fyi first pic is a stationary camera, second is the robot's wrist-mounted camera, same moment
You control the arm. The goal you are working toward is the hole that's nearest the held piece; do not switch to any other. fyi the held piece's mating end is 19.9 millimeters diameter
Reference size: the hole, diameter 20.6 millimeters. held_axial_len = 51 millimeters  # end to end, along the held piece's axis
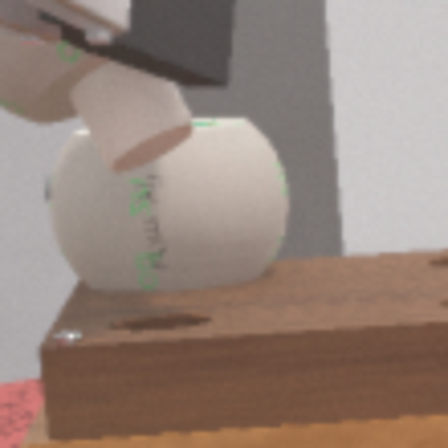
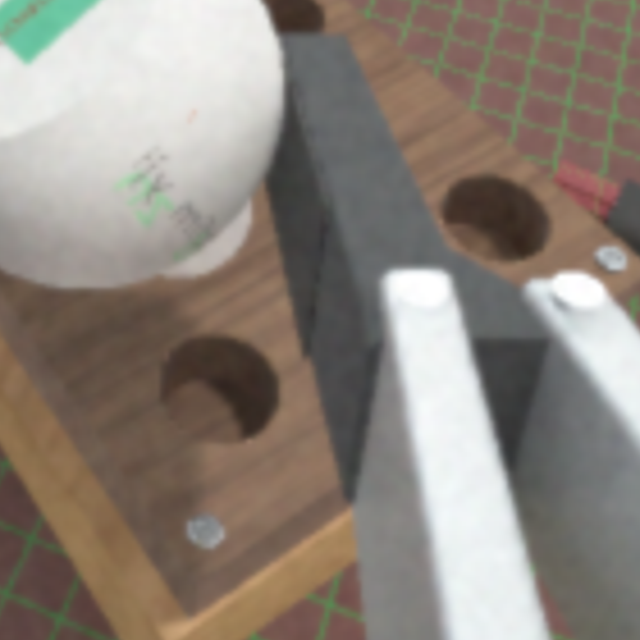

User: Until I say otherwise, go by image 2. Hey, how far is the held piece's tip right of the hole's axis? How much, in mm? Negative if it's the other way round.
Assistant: -7.6

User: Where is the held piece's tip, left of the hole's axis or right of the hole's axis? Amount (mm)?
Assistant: left, 7.6 mm

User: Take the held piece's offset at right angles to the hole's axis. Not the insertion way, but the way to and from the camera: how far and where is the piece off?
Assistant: 9.2 mm too far from the camera

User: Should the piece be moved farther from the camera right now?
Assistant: No

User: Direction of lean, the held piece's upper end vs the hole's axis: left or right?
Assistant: left
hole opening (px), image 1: [161, 322]
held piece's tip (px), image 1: [152, 148]
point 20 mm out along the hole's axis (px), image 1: [152, 222]
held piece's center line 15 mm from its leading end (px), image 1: [118, 83]
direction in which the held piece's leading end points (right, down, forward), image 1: [0.47, 0.88, 0.02]
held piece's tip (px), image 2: [196, 224]
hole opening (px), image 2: [219, 386]
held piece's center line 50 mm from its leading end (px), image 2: [29, 21]
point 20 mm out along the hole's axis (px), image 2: [229, 327]
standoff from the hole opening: 33.4 mm
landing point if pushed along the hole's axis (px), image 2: [183, 332]
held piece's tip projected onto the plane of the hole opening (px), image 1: [168, 313]

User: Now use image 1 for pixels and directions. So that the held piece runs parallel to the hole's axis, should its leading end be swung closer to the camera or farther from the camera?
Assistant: farther

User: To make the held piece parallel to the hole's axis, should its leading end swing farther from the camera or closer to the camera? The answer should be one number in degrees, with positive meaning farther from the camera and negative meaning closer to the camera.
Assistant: 19

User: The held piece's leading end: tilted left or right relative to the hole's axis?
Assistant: right

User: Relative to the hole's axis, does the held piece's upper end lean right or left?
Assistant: left
